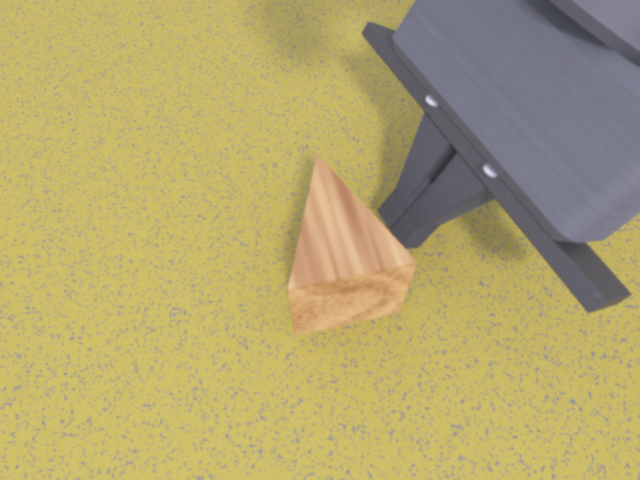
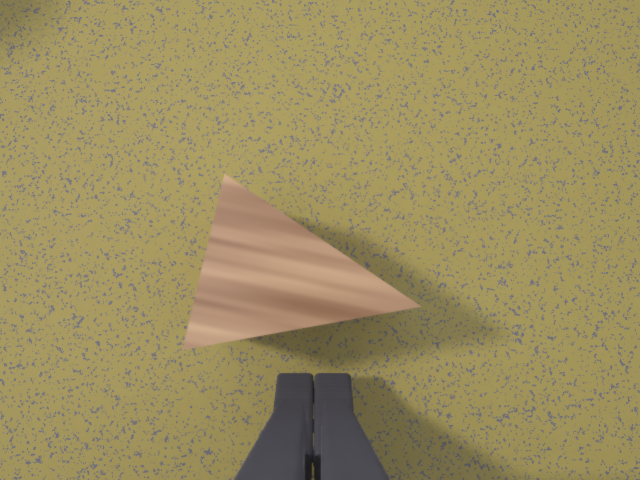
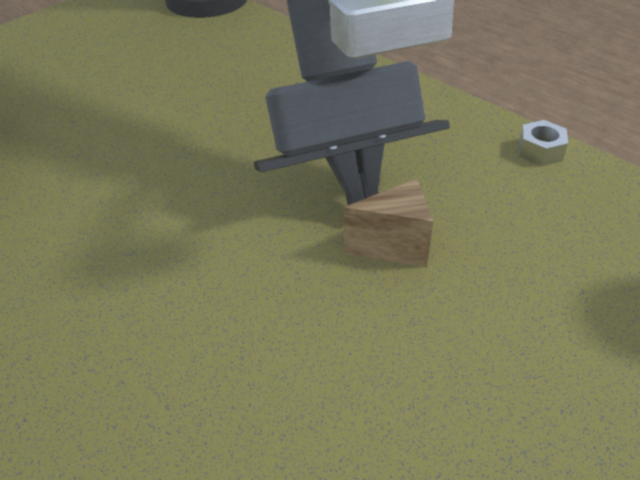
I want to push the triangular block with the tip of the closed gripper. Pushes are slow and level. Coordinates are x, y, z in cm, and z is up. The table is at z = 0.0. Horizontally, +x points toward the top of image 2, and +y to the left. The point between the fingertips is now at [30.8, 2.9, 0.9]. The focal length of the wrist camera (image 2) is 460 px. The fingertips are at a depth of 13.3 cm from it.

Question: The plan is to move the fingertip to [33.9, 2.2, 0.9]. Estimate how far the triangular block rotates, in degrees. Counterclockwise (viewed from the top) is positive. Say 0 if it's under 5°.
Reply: 24

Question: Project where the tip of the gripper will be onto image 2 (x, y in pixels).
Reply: [336, 281]

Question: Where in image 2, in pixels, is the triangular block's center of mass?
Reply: [283, 277]

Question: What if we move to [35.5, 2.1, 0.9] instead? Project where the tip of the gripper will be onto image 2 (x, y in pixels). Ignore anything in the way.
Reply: [340, 225]

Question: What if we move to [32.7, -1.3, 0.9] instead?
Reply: [456, 321]
